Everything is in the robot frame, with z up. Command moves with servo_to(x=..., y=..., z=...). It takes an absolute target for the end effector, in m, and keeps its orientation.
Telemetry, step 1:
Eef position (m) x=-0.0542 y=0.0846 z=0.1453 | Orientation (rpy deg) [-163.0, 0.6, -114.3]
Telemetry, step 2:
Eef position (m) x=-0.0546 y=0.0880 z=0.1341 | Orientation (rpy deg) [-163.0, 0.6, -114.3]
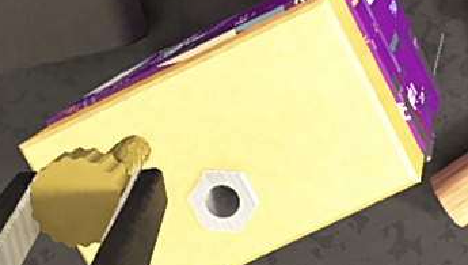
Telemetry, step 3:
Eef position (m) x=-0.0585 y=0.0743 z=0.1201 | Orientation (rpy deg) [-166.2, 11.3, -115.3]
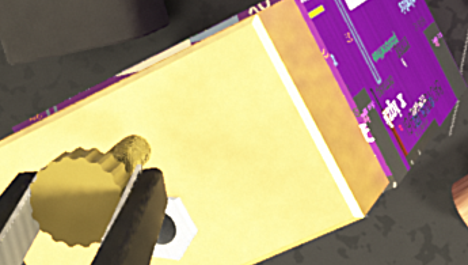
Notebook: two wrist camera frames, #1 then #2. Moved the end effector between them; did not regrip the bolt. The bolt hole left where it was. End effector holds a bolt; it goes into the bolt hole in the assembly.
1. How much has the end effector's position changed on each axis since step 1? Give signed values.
x=-0.0043 y=-0.0103 z=-0.0252
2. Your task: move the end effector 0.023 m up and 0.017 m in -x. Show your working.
Now at x=-0.0585 y=0.0743 z=0.1201
Move by x=-0.0170 y=0.0000 z=0.0230
x: -0.0585 - 0.0170 = -0.0755
y: 0.0743 + 0.0000 = 0.0743
z: 0.1201 + 0.0230 = 0.1431
Answer: servo_to(x=-0.0755, y=0.0743, z=0.1431)
